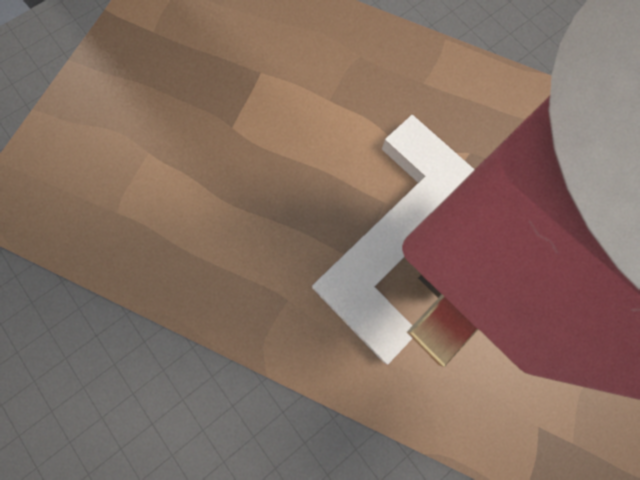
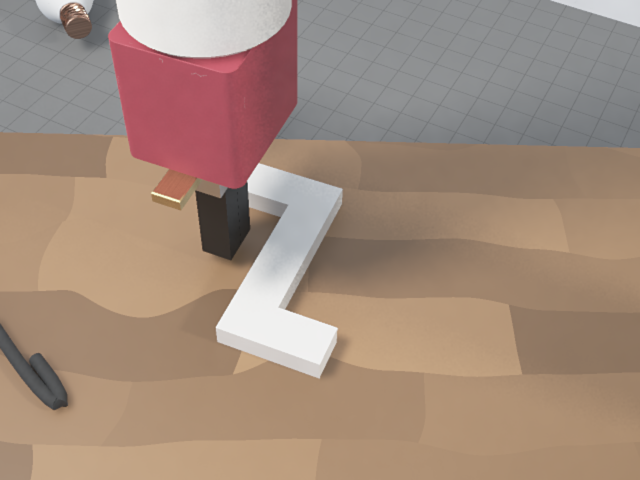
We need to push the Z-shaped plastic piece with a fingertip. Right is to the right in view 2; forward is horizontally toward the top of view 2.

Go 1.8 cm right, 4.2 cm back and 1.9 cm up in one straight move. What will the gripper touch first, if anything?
Nothing
